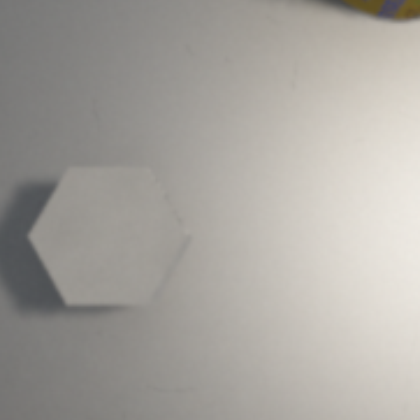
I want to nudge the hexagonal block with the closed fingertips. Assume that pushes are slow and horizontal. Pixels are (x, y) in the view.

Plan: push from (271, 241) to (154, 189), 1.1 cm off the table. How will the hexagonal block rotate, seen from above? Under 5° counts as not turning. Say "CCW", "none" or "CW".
CCW
